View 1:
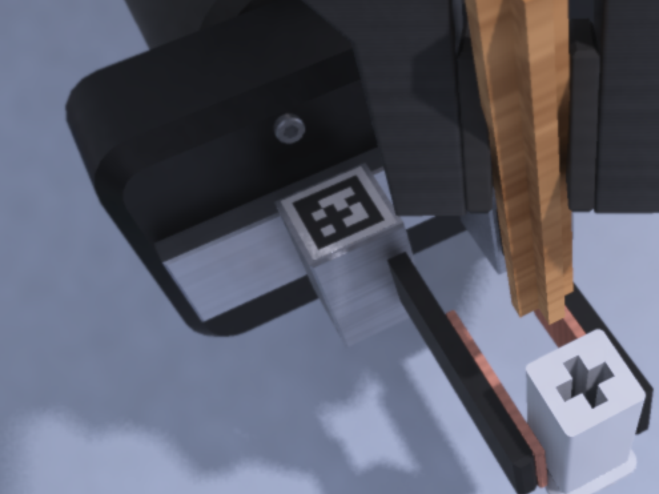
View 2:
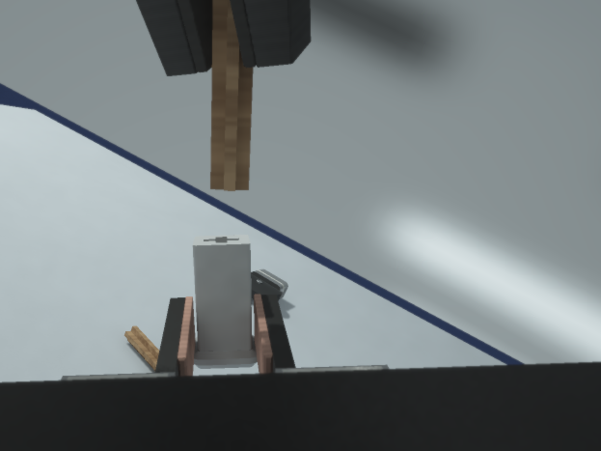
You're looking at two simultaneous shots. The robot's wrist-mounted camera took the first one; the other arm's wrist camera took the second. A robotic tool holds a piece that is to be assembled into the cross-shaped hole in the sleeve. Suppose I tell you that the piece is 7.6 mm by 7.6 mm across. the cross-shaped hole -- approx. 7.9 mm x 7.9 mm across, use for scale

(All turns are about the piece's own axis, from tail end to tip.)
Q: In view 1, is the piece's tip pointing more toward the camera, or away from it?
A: away

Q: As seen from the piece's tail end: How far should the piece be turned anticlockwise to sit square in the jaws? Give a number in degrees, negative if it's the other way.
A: -28
